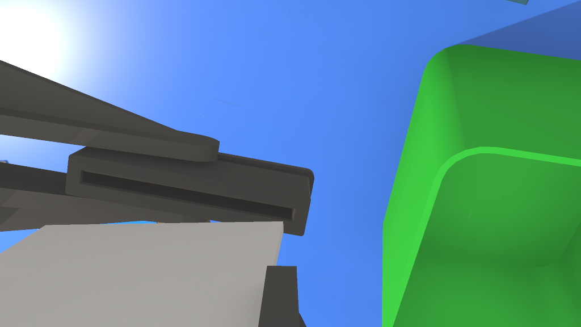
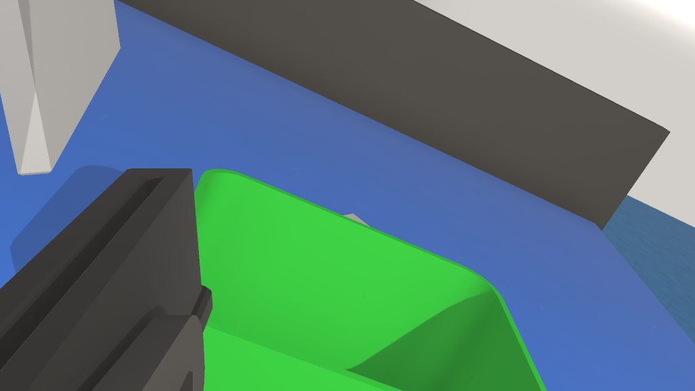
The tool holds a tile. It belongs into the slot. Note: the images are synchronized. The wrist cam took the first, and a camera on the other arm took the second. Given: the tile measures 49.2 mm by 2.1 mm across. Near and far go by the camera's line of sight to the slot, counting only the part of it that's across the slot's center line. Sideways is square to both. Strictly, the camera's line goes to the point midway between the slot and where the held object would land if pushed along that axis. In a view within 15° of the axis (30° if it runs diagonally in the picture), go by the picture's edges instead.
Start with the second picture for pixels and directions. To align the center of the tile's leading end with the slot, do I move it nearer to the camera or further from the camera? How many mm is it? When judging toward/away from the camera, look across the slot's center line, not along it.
2.2 mm further

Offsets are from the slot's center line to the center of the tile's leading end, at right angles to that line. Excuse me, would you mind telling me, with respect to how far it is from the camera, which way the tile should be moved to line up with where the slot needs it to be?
Farther from the camera

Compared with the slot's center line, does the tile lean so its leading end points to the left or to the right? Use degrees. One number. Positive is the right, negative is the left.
2

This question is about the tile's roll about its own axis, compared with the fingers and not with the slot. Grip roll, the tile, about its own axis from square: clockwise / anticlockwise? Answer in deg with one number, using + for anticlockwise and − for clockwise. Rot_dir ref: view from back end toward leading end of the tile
3

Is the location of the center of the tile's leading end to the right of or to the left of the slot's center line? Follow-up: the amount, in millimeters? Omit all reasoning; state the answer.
1.5 mm right

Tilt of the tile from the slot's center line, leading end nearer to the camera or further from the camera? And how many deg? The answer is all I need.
2° further

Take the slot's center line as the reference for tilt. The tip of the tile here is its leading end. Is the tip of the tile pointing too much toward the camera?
No

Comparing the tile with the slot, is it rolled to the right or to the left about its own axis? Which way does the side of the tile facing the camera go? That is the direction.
Right
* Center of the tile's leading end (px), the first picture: (163, 227)
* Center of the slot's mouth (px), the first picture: (188, 195)
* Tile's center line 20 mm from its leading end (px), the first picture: (130, 263)
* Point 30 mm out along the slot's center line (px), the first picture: (157, 241)
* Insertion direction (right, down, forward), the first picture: [0.01, -0.22, 0.98]
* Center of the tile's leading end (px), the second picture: (86, 91)
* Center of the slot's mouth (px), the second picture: (92, 243)
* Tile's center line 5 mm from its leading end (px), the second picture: (78, 40)
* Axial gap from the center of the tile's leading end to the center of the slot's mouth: 17.1 mm
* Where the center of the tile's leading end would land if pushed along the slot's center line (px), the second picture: (107, 249)
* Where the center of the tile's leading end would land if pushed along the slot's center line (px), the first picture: (180, 203)

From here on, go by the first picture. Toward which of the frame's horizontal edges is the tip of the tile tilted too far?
Toward the bottom edge

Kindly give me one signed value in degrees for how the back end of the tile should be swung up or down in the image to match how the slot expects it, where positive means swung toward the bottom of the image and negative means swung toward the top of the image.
+2°
